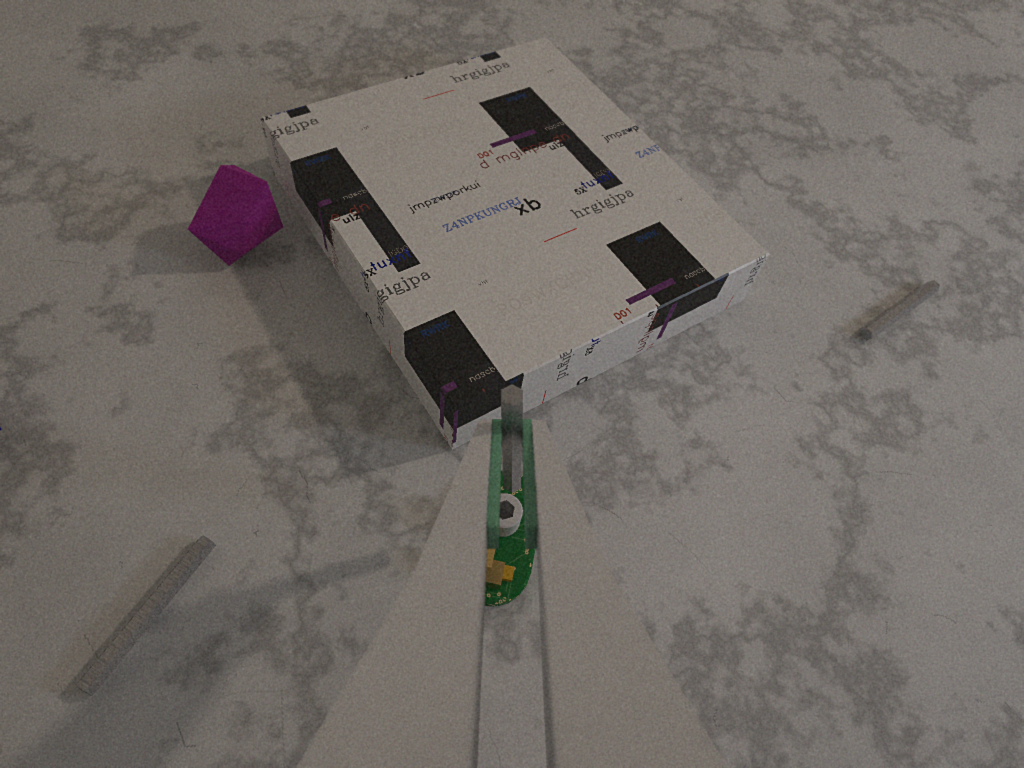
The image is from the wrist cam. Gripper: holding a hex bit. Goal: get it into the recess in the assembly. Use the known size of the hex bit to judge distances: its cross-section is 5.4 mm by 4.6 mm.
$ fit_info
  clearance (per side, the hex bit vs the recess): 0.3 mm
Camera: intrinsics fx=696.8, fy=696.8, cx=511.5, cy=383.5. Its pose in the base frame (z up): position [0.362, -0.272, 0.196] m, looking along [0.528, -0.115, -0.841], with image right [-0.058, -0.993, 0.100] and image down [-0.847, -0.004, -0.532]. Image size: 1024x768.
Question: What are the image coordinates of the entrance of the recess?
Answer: (504, 509)
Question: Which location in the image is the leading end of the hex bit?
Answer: (512, 484)
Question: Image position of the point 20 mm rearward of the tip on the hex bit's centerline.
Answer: (512, 448)
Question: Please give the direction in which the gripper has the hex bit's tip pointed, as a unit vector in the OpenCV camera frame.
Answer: [0.00, 0.54, 0.84]
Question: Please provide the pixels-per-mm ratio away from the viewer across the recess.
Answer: 3.3
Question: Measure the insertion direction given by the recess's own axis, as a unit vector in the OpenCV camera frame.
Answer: [-0.10, 0.53, 0.84]
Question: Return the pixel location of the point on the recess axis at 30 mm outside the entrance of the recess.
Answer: (515, 463)
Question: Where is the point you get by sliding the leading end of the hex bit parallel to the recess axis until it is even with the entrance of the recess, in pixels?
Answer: (506, 508)
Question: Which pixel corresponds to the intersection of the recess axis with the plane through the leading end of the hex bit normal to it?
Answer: (510, 485)
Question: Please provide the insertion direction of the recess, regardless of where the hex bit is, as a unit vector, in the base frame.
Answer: [0.00, 0.00, -1.00]
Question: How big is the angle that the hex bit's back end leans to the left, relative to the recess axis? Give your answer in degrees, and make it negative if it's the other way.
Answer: +5.7
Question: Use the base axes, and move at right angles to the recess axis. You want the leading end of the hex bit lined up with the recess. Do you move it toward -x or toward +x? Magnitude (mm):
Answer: 0 mm
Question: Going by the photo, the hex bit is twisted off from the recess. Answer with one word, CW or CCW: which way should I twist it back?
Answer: CW
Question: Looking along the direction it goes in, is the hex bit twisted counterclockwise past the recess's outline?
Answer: Yes.
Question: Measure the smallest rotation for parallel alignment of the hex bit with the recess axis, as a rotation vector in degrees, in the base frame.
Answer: [6, -1, 0]
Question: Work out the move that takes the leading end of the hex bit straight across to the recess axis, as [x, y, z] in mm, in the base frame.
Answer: [-0.5, 0.4, 0.0]
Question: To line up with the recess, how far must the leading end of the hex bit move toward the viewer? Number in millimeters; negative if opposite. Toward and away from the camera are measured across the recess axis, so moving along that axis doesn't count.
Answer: +1
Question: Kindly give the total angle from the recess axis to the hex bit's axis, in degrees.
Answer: 5.8
